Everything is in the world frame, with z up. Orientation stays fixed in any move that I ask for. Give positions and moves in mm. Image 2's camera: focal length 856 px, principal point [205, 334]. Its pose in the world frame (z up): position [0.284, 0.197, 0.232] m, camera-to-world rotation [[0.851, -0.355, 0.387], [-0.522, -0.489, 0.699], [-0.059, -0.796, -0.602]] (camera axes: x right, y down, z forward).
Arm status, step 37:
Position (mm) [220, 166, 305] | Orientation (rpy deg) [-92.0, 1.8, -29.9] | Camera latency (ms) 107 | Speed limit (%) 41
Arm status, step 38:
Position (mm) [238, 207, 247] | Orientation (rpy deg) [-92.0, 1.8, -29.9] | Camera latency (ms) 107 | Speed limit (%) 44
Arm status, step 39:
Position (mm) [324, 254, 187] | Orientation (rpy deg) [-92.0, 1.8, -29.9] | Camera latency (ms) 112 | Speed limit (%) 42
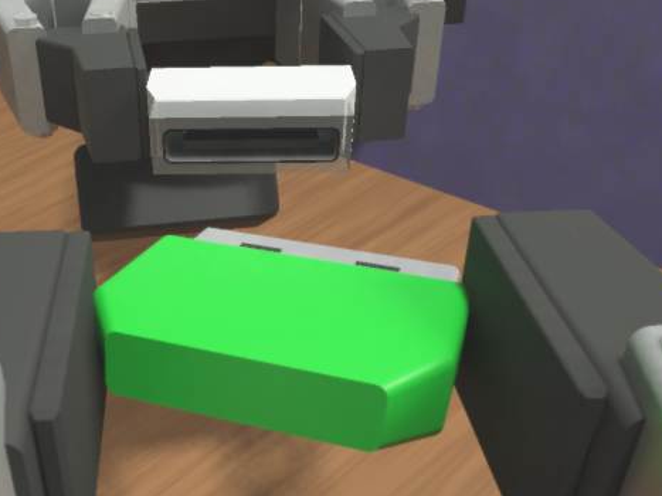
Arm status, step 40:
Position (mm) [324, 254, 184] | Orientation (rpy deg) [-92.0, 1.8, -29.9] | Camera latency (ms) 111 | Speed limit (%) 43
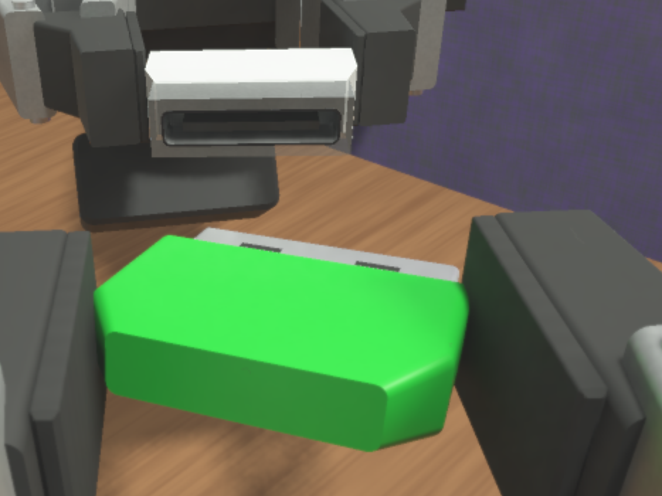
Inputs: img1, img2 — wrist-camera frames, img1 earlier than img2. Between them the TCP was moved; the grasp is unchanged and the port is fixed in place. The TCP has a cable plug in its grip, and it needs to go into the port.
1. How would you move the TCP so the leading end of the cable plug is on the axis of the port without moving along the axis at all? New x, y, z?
[317, 258, 179]
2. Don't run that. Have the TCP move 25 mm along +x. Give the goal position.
[349, 254, 184]
